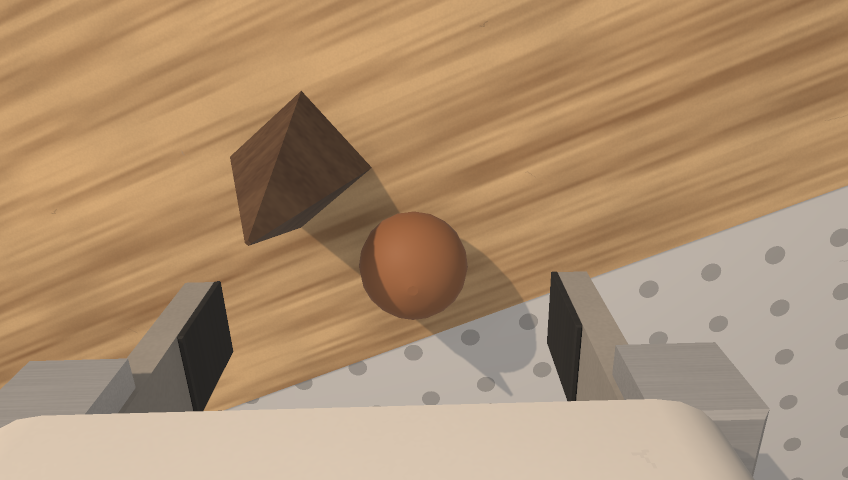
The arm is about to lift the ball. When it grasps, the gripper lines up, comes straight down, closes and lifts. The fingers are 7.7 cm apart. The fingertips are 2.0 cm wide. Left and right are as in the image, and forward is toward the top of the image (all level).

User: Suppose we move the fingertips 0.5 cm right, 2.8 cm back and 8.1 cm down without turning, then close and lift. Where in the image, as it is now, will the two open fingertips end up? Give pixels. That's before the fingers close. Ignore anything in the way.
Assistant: (311, 271) and (513, 265)

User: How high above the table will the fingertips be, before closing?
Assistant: 2.4 cm

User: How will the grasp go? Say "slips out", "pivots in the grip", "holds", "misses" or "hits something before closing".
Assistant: holds

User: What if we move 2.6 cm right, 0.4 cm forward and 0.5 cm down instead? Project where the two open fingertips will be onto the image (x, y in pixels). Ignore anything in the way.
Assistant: (337, 293) and (651, 284)

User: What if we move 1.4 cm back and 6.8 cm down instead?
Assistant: (289, 253) and (507, 247)

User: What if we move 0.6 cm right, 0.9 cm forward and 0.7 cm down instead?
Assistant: (257, 270) and (571, 261)

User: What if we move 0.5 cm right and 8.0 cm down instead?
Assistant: (307, 203) and (519, 197)

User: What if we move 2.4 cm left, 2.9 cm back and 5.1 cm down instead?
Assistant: (213, 313) and (441, 307)

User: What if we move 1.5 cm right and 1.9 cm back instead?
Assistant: (295, 382) and (600, 373)

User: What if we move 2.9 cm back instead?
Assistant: (241, 413) and (539, 405)
